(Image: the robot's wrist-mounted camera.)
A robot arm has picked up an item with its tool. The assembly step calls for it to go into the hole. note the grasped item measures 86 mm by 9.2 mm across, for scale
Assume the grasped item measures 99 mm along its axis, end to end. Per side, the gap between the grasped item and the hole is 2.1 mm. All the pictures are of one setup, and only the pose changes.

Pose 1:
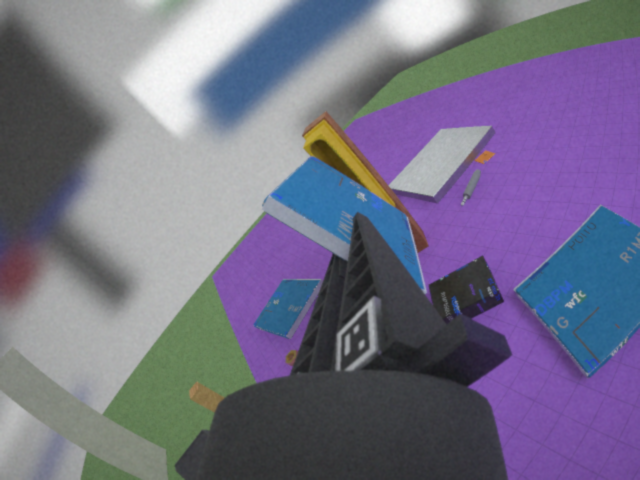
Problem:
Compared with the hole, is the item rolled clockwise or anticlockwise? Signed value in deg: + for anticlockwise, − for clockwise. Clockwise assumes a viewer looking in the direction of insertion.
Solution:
+20
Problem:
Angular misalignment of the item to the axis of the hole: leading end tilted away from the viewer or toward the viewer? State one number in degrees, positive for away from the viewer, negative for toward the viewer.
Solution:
+9
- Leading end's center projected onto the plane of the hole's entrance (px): (357, 186)

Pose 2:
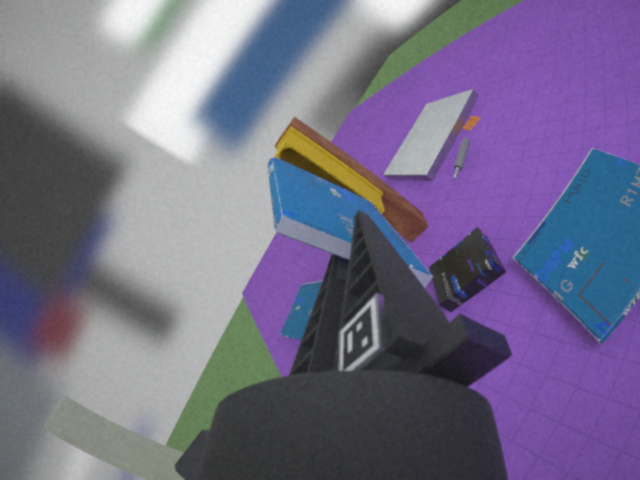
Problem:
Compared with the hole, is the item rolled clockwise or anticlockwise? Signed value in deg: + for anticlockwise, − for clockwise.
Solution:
+8
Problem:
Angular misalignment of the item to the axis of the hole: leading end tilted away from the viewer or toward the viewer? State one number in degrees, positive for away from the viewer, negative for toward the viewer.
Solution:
+6
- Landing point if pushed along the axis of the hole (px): (322, 180)

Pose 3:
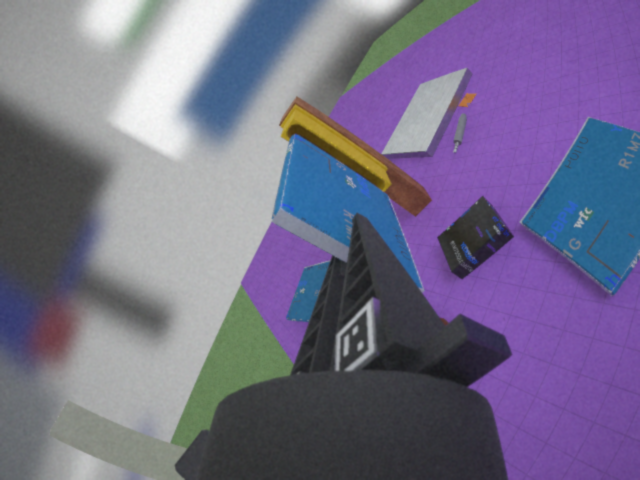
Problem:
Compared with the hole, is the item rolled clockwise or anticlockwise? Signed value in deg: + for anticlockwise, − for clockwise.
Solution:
0
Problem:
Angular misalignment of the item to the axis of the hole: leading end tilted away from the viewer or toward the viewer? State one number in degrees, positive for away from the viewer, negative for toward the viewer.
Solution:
0
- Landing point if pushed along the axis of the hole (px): (339, 160)
